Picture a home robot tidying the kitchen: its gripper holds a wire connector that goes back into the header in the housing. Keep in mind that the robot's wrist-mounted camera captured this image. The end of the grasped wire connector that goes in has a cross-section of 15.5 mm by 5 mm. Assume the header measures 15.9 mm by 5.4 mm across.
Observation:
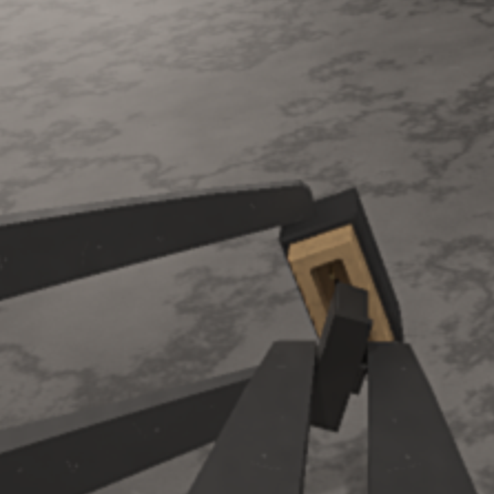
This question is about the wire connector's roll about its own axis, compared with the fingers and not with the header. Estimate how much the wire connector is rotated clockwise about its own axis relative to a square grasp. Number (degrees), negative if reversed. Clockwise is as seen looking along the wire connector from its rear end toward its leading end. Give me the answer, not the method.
+15
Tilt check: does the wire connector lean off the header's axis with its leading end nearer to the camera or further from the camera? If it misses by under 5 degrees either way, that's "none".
none
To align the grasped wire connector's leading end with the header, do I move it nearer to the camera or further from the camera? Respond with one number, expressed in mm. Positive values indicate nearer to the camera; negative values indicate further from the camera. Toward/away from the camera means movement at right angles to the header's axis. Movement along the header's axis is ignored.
+1.9
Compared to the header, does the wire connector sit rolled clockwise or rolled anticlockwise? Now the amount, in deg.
clockwise, 36 degrees
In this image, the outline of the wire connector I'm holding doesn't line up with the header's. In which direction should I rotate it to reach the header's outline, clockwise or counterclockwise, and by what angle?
Counterclockwise, 36°.
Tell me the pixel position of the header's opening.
(342, 308)
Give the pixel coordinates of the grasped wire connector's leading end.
(338, 331)
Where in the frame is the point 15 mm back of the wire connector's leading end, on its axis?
(336, 374)
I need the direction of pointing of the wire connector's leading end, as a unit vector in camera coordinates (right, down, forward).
[-0.08, -0.27, 0.96]
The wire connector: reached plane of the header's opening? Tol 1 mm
no
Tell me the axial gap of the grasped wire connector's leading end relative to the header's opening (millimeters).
4.6 mm
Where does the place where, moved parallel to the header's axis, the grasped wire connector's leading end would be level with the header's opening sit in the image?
(339, 319)
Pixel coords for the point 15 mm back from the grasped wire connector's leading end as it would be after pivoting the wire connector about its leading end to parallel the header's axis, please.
(338, 374)
